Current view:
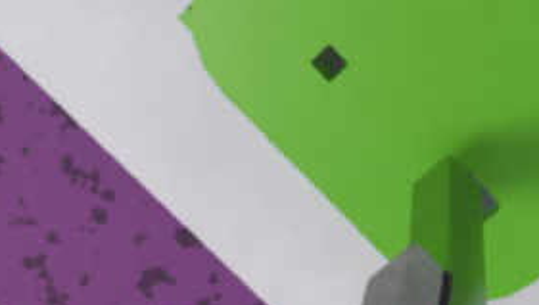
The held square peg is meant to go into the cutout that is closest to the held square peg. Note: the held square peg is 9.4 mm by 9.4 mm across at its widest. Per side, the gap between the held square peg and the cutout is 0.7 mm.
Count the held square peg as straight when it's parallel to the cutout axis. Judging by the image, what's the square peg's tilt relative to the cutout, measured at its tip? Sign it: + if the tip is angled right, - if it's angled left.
-3°

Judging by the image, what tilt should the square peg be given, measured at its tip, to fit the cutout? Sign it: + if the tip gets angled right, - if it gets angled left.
3°

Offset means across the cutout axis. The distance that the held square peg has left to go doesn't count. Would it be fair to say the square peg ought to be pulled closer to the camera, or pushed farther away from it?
pushed

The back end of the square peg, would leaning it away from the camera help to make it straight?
No

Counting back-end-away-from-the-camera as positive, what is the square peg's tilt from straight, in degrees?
3 degrees

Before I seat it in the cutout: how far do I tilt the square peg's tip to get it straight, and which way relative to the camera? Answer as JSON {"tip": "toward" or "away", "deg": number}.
{"tip": "away", "deg": 3}

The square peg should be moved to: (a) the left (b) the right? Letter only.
b
